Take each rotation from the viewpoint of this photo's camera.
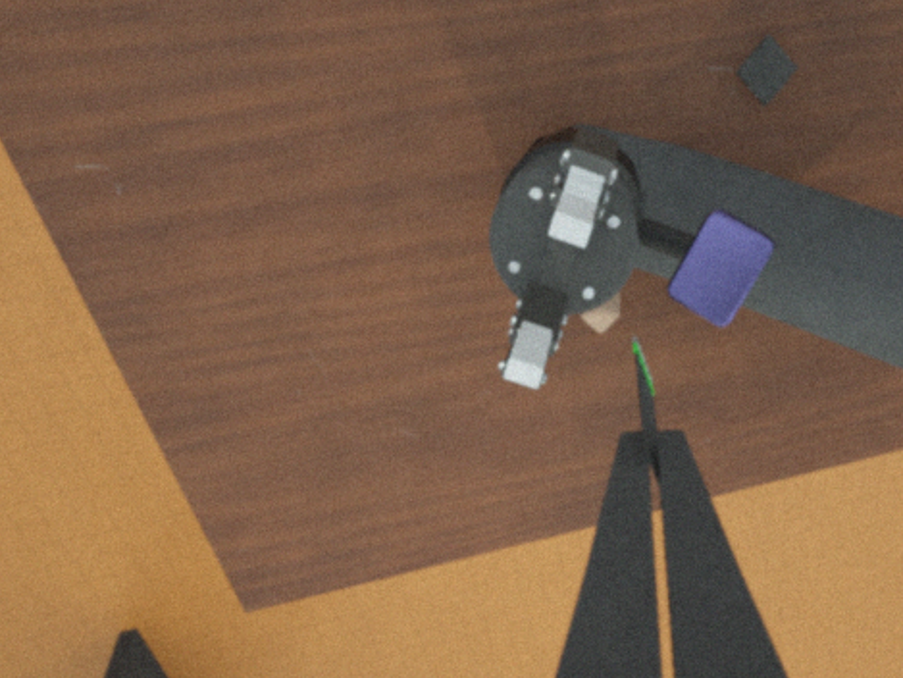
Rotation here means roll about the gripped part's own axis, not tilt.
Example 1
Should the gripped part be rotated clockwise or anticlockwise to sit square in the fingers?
Clockwise
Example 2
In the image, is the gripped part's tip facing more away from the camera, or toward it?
Away
